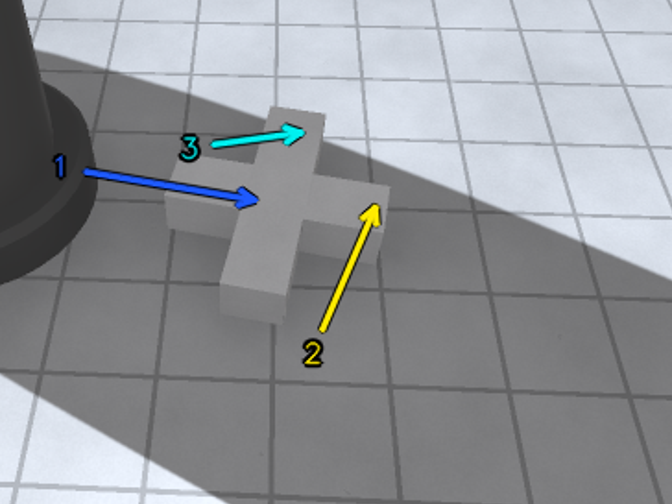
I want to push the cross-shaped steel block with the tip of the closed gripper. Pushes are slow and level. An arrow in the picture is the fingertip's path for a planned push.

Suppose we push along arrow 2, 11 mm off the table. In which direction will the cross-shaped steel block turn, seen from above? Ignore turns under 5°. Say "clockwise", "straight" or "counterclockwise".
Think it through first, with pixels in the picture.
The push goes from (322, 329) to (375, 207).
In the picture, it goes mostly up.
The center of mass is at (276, 207). Projected to the push's height, it's at (276, 202).
The push's line passes right of the center of mass.
Pushing up, right of the center of mass, turns it counterclockwise.
Answer: counterclockwise
